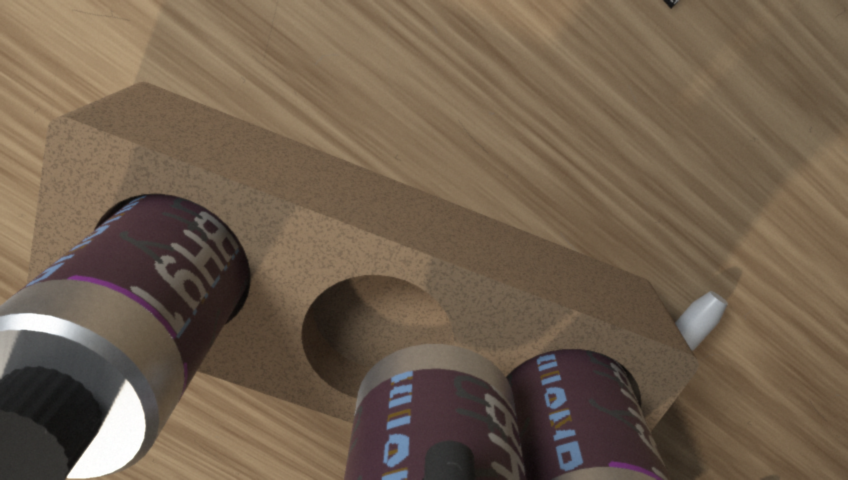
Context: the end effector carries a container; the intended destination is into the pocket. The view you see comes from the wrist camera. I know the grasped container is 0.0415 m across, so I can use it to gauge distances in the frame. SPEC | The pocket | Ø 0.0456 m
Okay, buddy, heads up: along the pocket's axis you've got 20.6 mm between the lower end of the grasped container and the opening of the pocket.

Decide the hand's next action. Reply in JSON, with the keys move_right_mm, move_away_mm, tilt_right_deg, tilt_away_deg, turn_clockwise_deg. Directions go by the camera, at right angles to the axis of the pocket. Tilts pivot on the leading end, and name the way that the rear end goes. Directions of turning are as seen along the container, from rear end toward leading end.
{"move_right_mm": -17.8, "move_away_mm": -2.3, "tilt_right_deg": -1, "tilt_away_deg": -3, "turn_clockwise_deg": 0}
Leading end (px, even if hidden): (435, 400)
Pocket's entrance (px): (377, 341)
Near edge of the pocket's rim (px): (382, 275)
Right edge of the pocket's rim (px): (453, 349)
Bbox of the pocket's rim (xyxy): [301, 274, 454, 402]
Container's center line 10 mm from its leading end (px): (435, 428)
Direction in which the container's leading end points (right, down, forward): [0.03, -0.48, 0.87]
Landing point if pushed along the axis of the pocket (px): (436, 354)
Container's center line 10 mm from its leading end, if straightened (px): (434, 426)
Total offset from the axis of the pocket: 18.0 mm
